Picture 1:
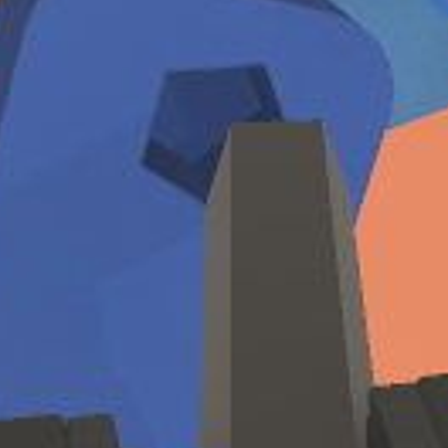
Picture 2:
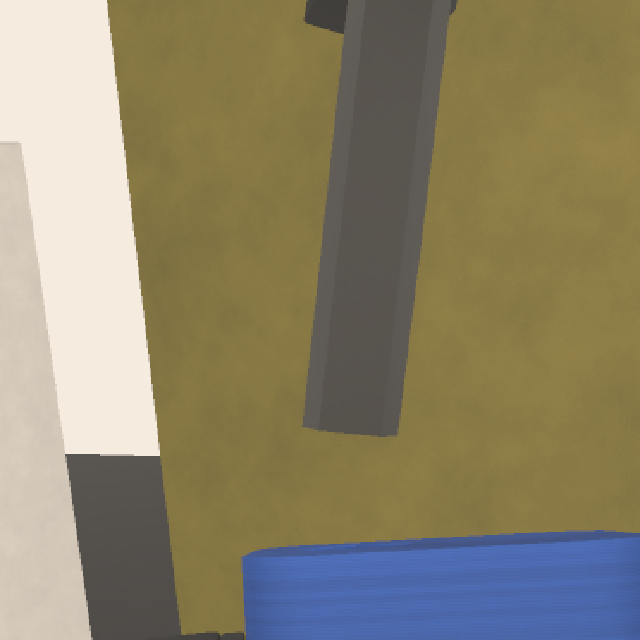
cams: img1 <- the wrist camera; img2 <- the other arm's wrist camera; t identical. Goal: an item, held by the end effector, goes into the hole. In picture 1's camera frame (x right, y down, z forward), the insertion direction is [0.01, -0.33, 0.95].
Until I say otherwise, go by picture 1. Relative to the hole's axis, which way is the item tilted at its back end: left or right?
Left
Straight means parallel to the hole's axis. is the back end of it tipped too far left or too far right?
left
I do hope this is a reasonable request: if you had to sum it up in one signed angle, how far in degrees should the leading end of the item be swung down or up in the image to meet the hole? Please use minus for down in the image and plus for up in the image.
-8°
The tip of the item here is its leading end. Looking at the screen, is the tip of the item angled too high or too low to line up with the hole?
Too high
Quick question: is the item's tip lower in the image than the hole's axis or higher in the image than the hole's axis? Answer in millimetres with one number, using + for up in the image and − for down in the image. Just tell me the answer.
-0.5
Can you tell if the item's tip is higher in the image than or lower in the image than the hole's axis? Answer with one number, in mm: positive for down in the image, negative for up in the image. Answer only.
0.5
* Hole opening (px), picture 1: (218, 134)
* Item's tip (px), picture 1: (277, 178)
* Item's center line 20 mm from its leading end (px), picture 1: (283, 300)
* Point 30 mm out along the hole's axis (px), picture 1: (288, 242)
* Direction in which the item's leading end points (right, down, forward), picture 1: [0.14, -0.45, 0.88]
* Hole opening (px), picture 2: (355, 546)
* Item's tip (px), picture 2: (349, 432)
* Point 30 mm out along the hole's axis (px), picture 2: (340, 236)
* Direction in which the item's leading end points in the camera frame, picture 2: [-0.09, 0.98, 0.19]
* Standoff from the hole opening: 11.4 mm
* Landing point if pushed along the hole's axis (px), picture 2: (355, 545)
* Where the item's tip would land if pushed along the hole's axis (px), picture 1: (251, 141)
